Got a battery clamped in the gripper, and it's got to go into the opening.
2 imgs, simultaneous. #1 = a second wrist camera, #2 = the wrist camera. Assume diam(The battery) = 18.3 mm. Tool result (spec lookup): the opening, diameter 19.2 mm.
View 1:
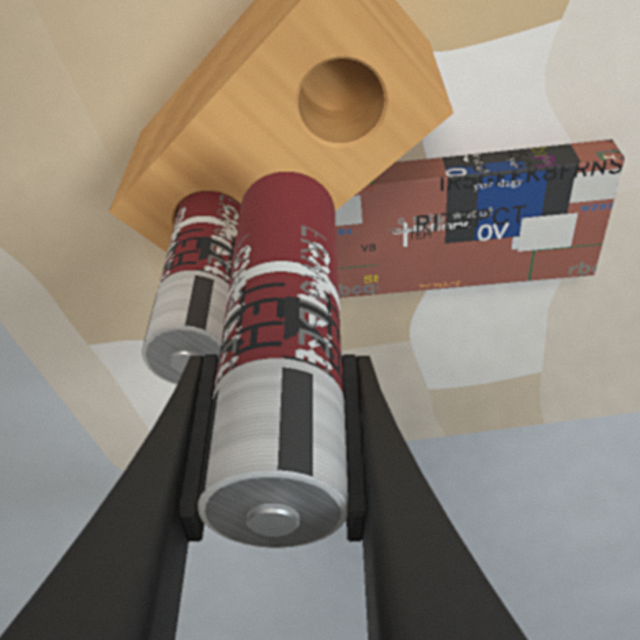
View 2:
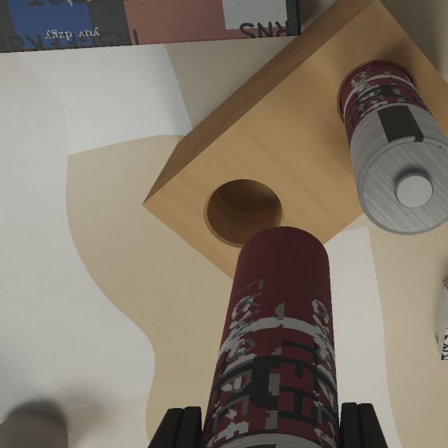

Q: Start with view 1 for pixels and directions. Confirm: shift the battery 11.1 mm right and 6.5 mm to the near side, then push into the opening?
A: Yes. It's already straight, so go ahead.
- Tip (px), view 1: (288, 212)
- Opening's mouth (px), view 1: (341, 104)
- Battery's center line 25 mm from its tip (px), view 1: (283, 298)
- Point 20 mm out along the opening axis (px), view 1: (344, 149)
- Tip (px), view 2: (283, 264)
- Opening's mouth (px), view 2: (244, 213)
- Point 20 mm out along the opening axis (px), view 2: (235, 257)
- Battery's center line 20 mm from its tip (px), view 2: (278, 333)
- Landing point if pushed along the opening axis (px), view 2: (288, 191)
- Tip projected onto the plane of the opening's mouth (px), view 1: (291, 132)
